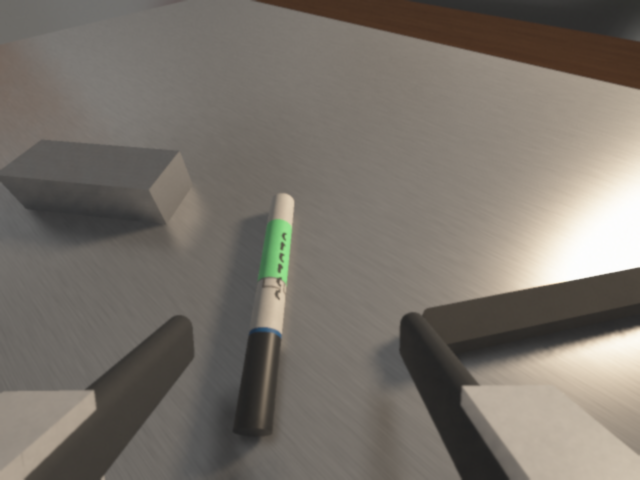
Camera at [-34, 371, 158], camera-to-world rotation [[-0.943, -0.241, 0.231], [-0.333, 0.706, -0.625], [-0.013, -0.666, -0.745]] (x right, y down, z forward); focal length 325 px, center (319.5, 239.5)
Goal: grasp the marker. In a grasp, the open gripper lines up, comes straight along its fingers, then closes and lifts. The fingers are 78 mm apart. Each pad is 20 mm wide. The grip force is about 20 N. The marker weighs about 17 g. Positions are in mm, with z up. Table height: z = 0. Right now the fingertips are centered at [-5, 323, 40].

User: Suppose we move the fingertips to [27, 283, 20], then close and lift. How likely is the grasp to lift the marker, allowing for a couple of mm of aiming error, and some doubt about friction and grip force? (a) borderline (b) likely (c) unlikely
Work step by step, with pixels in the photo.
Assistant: Open fingertips: [197, 270] and [344, 268]
Their height above the table: 20 mm
Way in: clear.
The fingers overlap it by 6 mm from their tips.
They meet a corner or a slope.
That's too steep for friction to hold.
Answer: c

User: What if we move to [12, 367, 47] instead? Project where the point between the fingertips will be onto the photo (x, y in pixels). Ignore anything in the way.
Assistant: [182, 442]

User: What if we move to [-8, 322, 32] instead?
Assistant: [303, 345]

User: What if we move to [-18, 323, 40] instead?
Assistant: [328, 347]

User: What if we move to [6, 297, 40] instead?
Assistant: [294, 276]
